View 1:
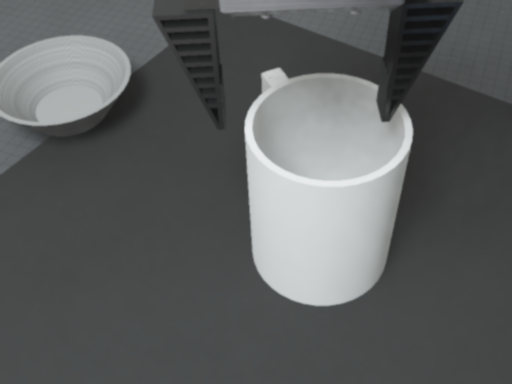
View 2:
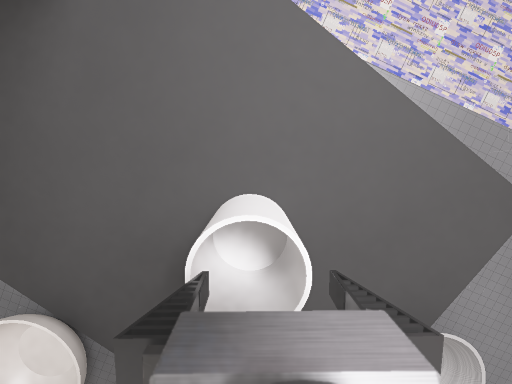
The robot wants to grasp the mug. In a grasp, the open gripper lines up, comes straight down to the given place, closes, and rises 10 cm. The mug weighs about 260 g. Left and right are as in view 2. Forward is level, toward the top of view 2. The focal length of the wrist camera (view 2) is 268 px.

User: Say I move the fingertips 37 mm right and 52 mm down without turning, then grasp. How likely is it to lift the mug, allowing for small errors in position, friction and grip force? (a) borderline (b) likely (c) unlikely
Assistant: b

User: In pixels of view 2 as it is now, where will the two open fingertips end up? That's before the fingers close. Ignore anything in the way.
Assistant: (265, 253) and (356, 253)

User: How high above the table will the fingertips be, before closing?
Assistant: 58 mm
